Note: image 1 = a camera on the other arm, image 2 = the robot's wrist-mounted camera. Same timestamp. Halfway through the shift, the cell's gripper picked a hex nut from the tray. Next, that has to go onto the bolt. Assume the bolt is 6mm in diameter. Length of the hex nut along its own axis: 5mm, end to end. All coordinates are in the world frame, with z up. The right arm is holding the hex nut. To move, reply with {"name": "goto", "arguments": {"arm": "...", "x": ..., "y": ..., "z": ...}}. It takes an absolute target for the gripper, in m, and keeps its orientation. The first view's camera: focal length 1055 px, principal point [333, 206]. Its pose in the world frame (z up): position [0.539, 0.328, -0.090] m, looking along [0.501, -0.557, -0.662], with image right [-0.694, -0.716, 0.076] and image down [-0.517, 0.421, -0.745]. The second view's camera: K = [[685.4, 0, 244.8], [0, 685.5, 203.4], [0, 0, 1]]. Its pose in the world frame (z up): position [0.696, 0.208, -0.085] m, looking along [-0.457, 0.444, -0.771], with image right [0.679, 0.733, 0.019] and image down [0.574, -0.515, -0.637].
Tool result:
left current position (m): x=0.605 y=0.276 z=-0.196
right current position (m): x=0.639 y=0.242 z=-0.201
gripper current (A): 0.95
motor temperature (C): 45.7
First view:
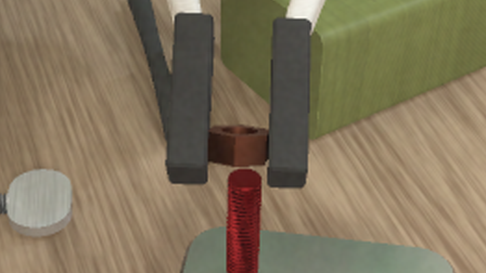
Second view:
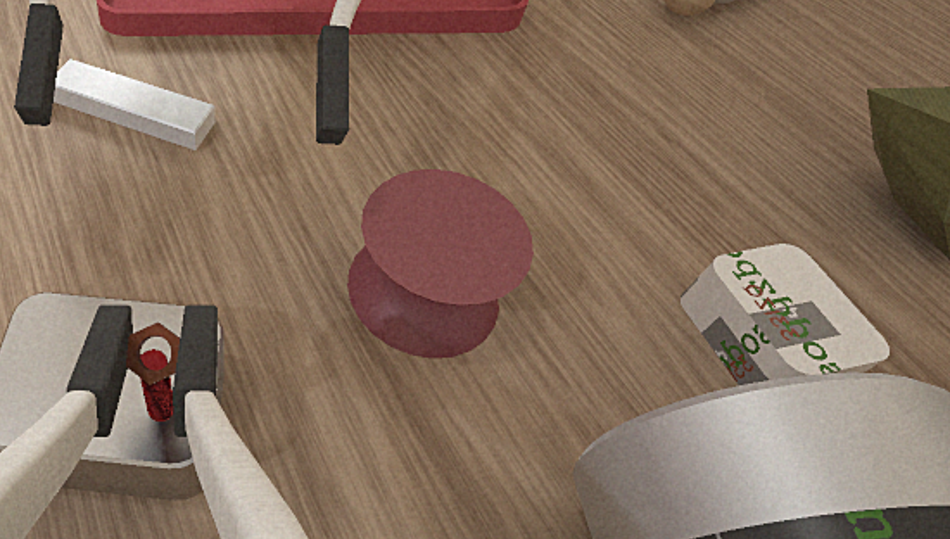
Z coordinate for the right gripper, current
-0.201 m

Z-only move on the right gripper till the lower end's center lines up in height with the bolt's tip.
{"name": "goto", "arguments": {"arm": "right", "x": 0.639, "y": 0.242, "z": -0.205}}
